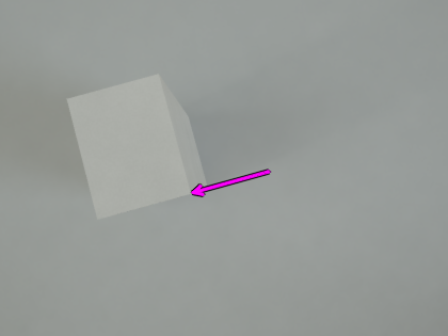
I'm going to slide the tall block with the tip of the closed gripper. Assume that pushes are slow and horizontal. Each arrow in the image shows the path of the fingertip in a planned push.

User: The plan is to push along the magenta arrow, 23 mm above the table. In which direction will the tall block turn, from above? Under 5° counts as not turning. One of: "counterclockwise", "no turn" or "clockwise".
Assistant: clockwise
